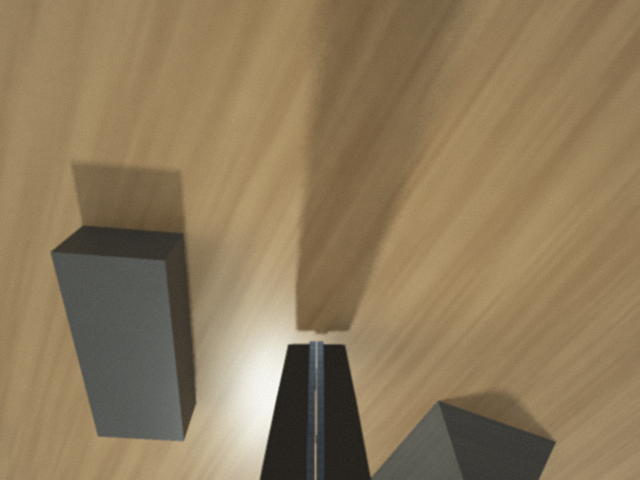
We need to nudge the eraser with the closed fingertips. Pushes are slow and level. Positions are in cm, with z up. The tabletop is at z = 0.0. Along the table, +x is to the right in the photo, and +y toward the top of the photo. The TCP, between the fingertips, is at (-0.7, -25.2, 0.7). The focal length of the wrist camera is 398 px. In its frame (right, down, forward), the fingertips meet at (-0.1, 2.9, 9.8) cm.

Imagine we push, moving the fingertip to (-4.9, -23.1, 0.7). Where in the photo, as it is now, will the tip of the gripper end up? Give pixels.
(126, 287)

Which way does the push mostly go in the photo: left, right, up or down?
left

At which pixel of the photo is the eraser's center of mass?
(137, 342)

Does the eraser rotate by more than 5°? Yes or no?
Yes

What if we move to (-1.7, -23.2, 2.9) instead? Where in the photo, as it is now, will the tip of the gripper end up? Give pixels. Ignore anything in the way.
(257, 366)

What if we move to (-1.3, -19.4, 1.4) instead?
(279, 126)
